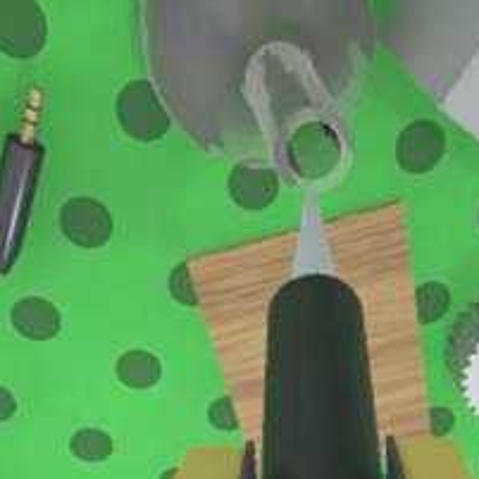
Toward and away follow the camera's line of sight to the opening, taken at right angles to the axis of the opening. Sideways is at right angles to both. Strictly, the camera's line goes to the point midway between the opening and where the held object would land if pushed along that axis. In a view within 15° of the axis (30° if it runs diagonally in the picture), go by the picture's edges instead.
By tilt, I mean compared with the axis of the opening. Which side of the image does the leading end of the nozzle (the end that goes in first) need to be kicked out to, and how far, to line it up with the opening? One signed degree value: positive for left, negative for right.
8°
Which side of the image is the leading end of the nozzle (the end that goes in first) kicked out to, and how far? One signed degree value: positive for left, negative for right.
-8°
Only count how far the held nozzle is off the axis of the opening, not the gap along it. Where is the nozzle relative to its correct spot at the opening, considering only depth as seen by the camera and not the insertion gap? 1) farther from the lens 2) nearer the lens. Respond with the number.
1
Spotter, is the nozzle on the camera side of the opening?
No
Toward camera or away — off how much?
6.7 mm away from the camera.
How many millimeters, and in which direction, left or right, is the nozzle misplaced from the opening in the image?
3.9 mm, left
